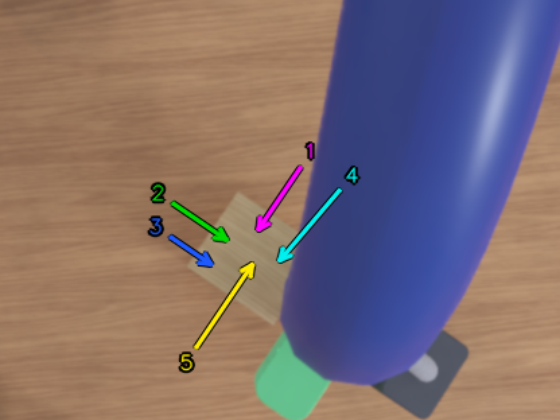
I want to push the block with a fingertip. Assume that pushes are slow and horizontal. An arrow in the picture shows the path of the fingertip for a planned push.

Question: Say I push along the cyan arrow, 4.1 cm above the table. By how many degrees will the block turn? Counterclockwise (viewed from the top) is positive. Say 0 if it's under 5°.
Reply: -14
